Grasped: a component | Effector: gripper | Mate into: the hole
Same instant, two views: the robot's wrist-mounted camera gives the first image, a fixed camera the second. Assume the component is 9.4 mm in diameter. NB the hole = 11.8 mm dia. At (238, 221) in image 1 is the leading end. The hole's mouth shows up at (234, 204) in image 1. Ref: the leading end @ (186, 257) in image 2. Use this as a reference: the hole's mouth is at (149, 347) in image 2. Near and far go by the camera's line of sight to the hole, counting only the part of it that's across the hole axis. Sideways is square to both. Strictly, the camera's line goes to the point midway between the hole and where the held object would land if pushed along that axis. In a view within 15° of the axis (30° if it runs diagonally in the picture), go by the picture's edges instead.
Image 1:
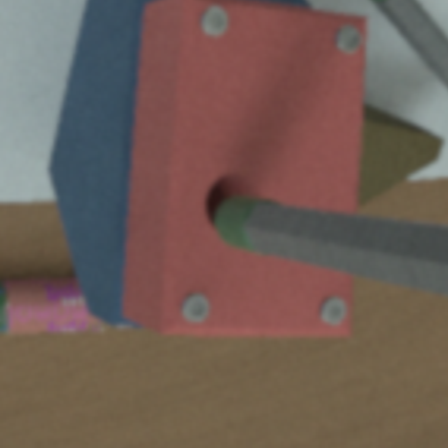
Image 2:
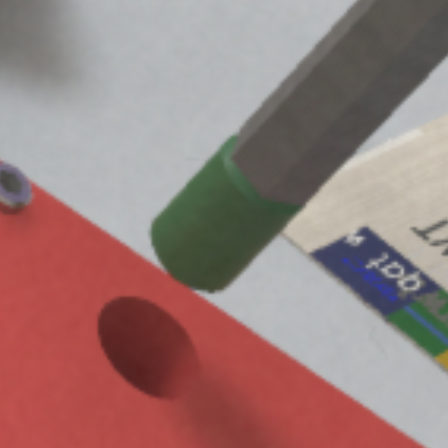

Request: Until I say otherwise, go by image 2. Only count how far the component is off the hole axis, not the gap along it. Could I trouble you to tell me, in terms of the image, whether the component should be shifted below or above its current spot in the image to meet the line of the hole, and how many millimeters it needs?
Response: Below, 4 mm
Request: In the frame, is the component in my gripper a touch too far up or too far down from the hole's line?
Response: up
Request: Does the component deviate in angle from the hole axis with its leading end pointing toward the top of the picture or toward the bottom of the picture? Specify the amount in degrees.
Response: 1 degree down
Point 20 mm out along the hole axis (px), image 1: (278, 209)
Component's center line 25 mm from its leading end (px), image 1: (295, 232)
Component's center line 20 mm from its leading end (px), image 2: (306, 130)
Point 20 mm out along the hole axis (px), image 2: (268, 229)
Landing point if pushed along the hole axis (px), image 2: (132, 312)
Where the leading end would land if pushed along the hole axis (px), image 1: (219, 218)
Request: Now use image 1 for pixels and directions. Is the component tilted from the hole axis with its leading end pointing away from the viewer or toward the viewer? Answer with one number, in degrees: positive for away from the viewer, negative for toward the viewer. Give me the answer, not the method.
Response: 1
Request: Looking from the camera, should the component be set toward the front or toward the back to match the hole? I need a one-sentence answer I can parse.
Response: It should be set toward the back.
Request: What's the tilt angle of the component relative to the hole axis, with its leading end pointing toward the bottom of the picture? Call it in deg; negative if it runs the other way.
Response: -1
